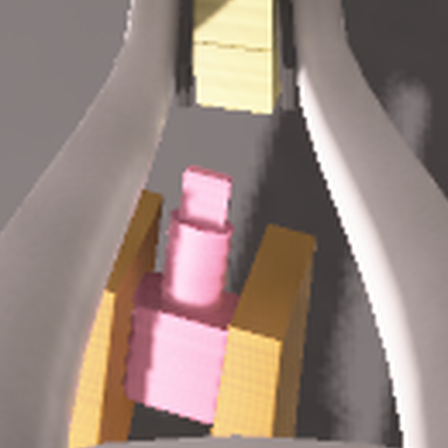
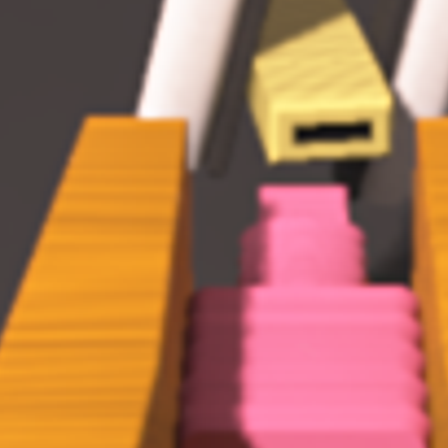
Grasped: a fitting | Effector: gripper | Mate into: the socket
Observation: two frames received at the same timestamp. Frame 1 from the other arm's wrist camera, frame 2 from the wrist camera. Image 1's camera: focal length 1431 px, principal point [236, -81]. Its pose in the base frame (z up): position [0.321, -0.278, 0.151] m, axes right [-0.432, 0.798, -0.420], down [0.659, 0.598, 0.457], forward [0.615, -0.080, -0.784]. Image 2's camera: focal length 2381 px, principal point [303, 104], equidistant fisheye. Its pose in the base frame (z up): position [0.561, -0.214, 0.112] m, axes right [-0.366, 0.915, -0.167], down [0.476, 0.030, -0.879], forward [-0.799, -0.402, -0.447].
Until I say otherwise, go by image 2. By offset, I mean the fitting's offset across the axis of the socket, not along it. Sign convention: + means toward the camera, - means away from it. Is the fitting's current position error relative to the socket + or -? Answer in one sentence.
The error is +.
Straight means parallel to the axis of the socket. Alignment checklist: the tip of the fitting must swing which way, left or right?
left
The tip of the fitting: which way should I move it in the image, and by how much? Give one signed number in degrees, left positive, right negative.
8°
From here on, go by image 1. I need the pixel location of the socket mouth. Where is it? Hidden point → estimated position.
[238, 100]
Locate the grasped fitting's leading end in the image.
[209, 173]
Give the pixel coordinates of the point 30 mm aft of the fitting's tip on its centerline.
[181, 364]
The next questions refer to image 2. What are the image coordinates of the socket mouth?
[332, 132]
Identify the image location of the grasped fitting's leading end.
[303, 195]
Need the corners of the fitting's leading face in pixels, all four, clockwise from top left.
[261, 186], [344, 186], [344, 204], [261, 204]
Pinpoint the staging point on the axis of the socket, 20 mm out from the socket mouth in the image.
[383, 255]
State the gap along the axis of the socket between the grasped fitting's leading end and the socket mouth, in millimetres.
10.4 mm
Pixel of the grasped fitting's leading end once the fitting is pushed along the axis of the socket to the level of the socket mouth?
[281, 134]
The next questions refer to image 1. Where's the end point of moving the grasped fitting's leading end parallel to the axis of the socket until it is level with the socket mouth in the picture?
[207, 96]
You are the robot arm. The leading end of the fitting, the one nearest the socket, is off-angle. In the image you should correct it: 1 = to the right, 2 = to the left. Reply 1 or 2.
2
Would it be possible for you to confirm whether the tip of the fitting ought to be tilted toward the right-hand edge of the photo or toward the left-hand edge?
It ought to be tilted toward the left-hand edge.
